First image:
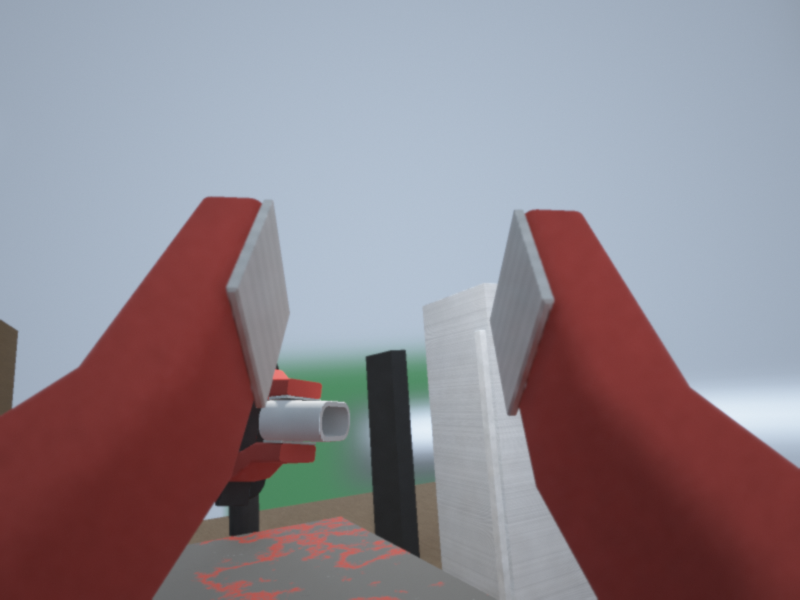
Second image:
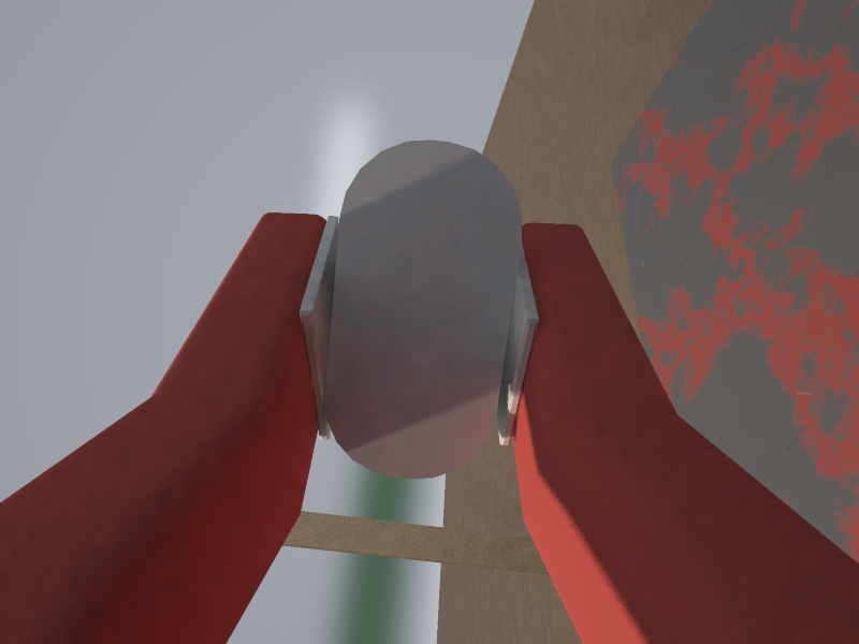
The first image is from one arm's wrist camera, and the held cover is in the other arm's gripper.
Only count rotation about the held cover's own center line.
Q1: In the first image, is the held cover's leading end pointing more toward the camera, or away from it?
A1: toward
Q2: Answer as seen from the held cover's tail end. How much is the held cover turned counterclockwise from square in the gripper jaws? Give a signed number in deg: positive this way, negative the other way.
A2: -4
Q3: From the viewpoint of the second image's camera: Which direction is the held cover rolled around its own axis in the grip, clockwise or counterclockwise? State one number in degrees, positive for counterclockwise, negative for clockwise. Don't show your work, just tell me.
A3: -4
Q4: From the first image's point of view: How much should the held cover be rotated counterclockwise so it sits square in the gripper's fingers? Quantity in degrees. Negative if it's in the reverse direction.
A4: -4
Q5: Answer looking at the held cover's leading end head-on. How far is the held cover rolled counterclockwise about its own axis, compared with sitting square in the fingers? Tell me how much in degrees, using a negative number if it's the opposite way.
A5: 4
